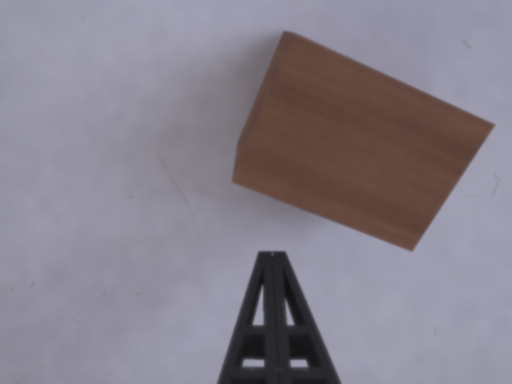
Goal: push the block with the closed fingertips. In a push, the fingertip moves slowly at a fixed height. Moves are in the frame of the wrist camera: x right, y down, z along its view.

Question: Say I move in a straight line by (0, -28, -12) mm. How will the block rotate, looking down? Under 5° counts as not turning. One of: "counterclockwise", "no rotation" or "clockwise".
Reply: clockwise

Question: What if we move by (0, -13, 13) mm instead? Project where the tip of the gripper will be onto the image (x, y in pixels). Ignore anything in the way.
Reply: (270, 211)

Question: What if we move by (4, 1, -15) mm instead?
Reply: (290, 275)

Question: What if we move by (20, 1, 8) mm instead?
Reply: (338, 258)

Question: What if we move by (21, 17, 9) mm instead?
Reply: (340, 312)

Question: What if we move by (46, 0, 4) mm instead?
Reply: (434, 258)

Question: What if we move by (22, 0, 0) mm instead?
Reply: (350, 260)

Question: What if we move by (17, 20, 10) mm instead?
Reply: (325, 322)
